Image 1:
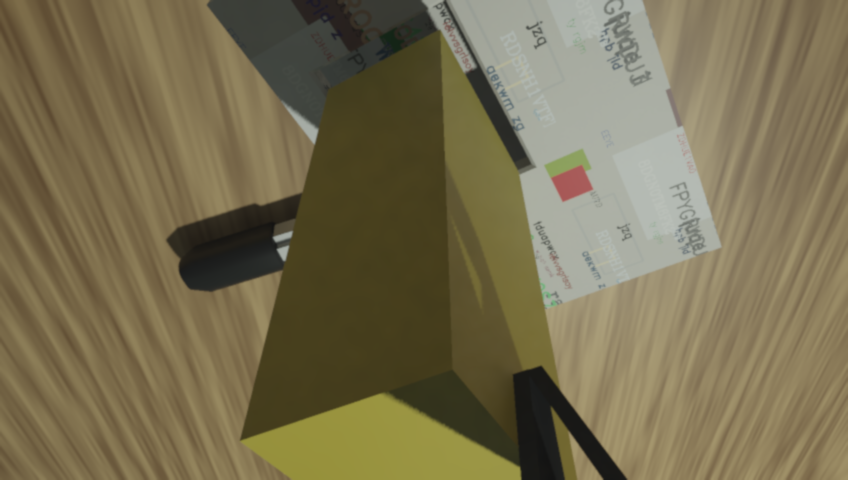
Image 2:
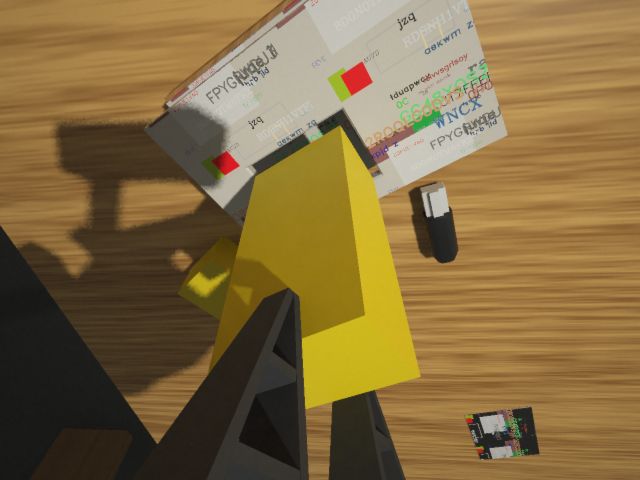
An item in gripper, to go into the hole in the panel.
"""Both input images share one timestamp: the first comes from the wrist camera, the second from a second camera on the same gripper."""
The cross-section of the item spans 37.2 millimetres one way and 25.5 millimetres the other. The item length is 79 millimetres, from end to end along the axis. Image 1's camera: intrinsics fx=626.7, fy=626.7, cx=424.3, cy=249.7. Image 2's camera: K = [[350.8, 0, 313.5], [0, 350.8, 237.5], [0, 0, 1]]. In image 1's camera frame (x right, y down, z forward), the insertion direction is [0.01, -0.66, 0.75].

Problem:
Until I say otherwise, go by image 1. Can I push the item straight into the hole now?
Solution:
Yes. It's lined up and straight, so push it straight in.
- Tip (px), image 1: (428, 133)
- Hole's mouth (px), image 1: (428, 122)
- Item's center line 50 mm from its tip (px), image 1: (428, 305)
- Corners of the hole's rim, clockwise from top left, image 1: (313, 74), (445, 1), (532, 166), (415, 216)
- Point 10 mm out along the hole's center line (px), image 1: (428, 147)
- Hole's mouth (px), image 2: (314, 171)
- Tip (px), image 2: (314, 177)
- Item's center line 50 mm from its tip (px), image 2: (314, 273)
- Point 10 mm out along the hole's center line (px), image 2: (314, 185)
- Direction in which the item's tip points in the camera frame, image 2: [0.00, -0.66, 0.75]
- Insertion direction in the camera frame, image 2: [0.01, -0.66, 0.75]
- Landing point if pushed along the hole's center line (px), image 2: (314, 171)
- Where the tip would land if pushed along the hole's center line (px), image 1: (428, 122)
